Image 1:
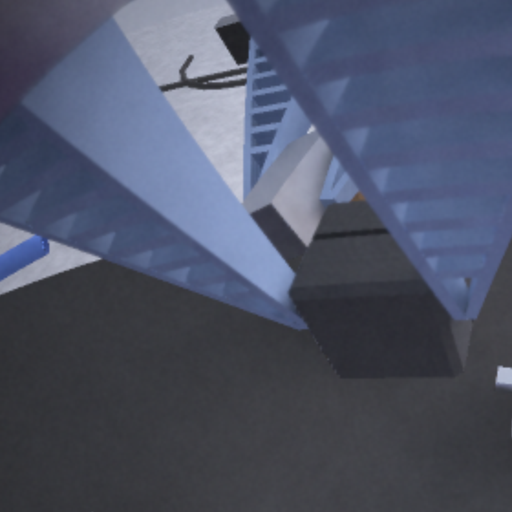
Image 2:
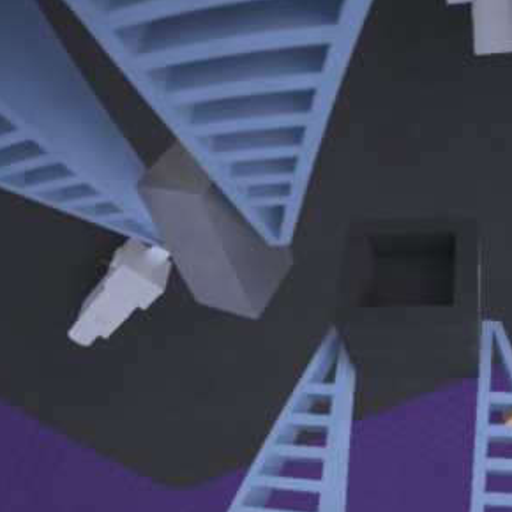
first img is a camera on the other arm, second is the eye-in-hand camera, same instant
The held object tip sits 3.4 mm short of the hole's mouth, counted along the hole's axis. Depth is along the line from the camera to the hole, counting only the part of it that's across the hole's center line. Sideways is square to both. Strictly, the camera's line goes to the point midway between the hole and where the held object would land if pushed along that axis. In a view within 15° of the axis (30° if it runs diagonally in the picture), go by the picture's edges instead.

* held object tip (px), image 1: (267, 238)
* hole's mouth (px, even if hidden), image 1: (405, 249)
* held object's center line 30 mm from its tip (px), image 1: (319, 161)
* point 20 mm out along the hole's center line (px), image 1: (426, 190)
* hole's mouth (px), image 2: (408, 267)
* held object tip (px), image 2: (245, 282)
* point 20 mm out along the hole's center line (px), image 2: (394, 199)
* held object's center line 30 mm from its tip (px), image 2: (197, 173)
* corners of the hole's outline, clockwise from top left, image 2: (367, 235), (455, 232), (453, 305), (357, 307)
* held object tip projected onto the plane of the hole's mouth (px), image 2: (251, 291)
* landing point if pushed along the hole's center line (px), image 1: (262, 248)
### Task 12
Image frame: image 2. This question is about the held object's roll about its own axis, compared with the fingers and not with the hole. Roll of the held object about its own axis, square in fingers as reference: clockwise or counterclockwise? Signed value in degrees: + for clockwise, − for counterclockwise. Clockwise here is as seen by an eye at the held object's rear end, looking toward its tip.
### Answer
+17.7
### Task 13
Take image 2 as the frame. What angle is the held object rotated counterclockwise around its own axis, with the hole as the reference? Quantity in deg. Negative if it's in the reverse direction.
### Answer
-17.7
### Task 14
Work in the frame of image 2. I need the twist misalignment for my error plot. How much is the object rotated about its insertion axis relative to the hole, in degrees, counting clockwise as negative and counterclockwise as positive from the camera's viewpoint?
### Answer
-17.7°
